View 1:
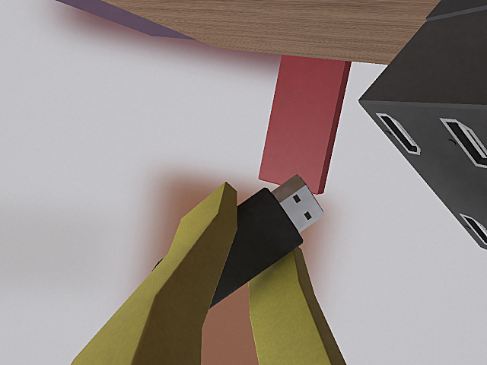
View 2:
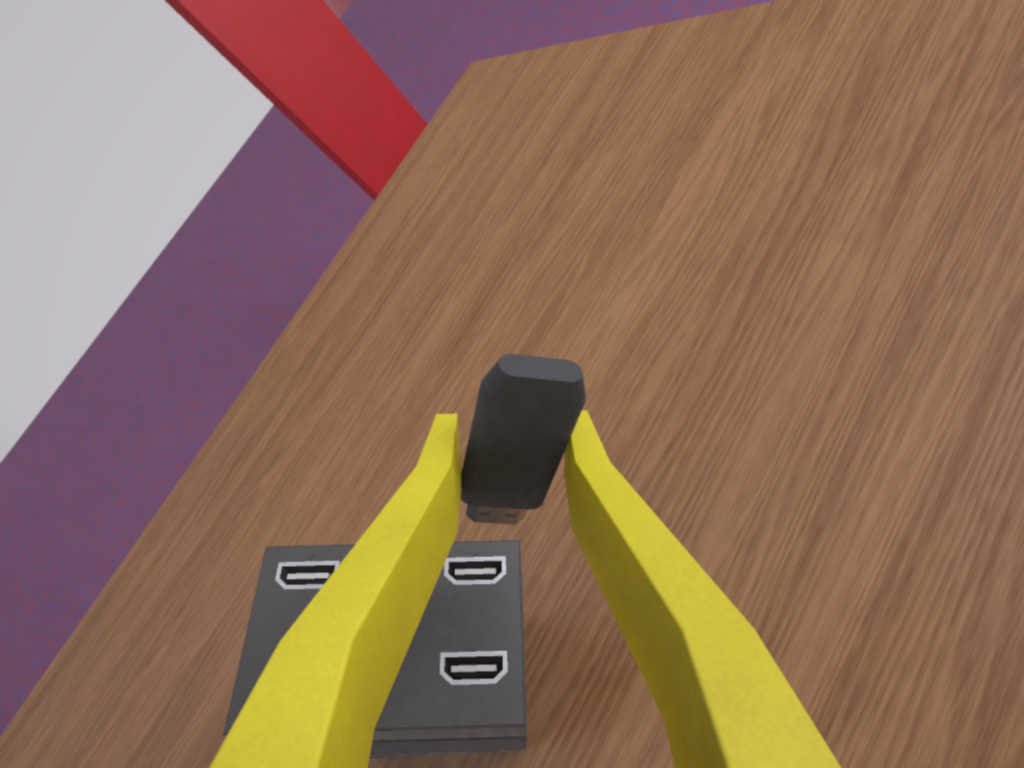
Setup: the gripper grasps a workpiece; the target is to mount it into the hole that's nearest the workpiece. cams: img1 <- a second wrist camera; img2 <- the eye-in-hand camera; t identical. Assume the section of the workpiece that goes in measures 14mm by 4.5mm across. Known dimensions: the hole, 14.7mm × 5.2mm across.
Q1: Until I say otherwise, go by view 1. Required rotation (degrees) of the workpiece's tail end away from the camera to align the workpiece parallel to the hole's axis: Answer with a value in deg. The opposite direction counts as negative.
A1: -1
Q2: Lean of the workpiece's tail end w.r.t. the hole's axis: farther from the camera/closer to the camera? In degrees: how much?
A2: 1° farther
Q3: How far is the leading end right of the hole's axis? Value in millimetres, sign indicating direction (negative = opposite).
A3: -8
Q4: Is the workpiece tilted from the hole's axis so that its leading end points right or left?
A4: right
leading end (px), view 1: [312, 195]
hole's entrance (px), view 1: [400, 134]
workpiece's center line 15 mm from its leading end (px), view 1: [267, 227]
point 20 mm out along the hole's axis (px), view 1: [354, 189]
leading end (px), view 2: [494, 515]
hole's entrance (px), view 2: [475, 570]
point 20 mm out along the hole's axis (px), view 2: [469, 545]
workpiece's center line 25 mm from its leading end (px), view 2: [514, 453]
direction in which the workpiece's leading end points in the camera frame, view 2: [-0.19, 0.68, 0.70]
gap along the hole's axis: 29 mm
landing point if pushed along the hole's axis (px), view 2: [498, 555]
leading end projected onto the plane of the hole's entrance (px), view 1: [378, 117]
